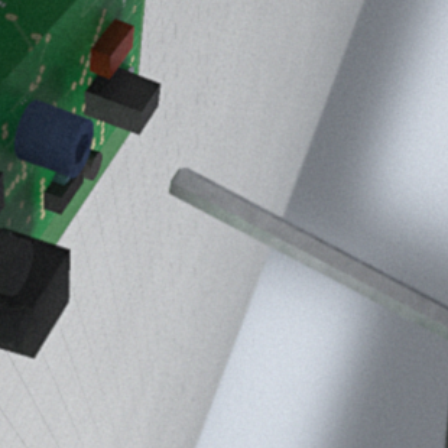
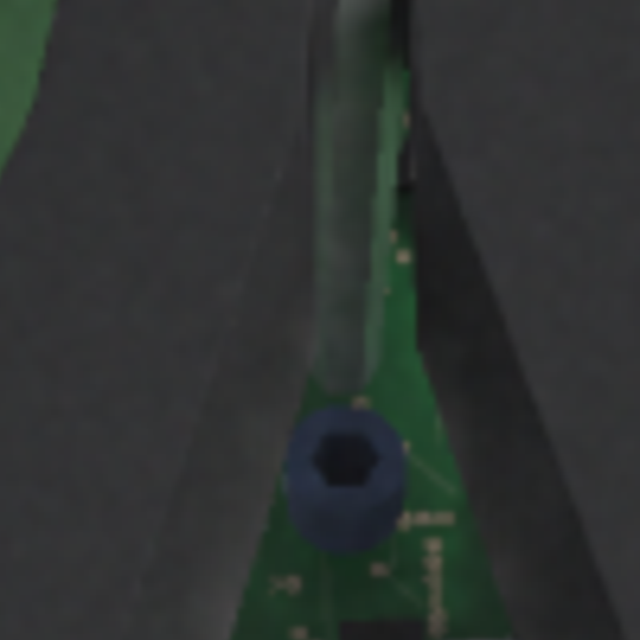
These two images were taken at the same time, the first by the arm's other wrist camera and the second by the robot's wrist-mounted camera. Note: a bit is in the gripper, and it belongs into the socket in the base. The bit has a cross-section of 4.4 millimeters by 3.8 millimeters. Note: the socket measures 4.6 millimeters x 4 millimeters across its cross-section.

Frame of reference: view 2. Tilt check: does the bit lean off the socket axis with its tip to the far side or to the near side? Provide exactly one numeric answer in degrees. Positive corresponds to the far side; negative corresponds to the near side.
12
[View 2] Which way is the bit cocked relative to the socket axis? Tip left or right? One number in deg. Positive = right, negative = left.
-1
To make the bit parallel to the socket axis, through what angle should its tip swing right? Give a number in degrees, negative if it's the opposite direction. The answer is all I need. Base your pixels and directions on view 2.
1
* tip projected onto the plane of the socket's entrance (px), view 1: (83, 146)
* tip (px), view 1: (176, 179)
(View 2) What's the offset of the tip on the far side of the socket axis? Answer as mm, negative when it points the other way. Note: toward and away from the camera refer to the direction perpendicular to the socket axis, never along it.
0.5
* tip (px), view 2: (342, 365)
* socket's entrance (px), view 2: (345, 458)
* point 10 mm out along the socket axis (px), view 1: (162, 177)
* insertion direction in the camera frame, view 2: [-0.01, 0.59, 0.81]
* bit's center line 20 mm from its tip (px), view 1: (315, 253)
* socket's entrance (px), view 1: (81, 148)
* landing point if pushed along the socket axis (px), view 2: (344, 451)
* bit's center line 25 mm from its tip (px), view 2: (349, 226)
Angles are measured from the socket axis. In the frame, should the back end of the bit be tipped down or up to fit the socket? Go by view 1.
up
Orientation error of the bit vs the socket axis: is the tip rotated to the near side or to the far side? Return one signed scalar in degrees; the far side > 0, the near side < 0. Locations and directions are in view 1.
8
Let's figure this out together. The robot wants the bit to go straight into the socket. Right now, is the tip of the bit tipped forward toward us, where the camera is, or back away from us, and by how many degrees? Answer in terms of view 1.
Back away from us, 8 degrees.
